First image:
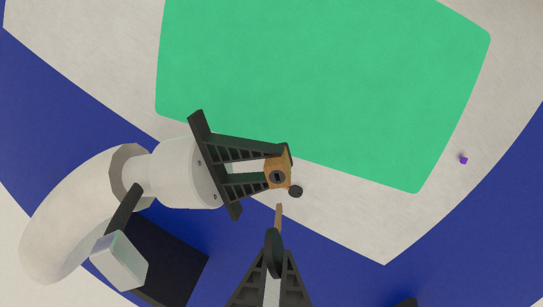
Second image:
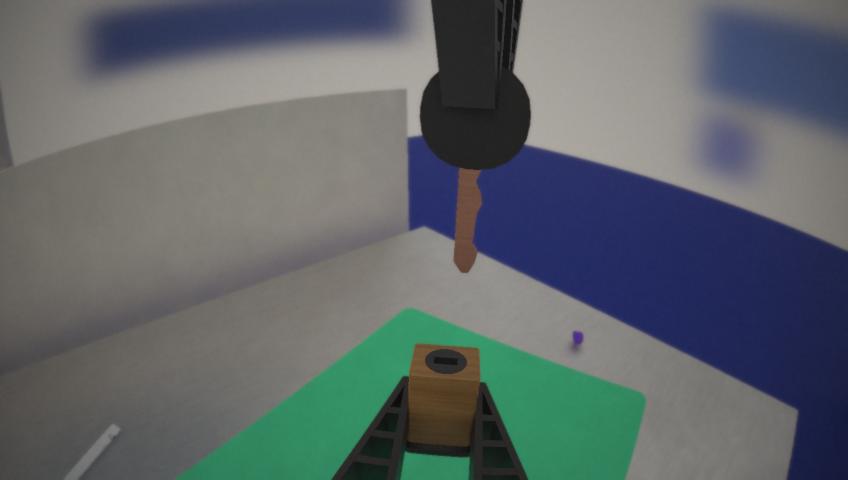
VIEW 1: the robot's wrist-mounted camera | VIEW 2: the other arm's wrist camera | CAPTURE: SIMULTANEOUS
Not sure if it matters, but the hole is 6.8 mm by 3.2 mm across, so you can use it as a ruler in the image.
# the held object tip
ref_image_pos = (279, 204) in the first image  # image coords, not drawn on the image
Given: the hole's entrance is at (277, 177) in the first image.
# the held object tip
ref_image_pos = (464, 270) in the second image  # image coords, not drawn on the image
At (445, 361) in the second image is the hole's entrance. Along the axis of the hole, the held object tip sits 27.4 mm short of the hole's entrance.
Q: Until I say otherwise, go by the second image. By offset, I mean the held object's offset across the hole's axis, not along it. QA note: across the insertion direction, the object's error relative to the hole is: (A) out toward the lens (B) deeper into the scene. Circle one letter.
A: B
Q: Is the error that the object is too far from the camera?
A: Yes
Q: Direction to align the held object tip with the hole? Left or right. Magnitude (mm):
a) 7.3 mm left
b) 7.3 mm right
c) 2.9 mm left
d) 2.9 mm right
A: c
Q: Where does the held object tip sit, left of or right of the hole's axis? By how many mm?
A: 2.9 mm right
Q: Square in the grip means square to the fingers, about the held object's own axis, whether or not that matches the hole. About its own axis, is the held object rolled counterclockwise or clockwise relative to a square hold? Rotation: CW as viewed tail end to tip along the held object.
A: Counterclockwise
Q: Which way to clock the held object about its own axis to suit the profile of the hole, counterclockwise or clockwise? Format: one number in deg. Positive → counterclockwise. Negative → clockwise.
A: -1
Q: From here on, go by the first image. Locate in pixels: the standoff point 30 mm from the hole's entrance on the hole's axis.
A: (274, 204)
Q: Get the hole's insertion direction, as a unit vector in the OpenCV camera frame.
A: [0.08, -0.47, 0.88]
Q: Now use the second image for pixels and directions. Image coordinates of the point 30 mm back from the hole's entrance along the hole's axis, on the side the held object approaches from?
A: (453, 264)
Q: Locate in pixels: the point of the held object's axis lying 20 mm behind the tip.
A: (470, 195)
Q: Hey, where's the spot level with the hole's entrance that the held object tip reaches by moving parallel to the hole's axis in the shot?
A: (456, 356)
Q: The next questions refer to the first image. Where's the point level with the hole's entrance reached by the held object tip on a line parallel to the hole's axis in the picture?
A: (281, 179)
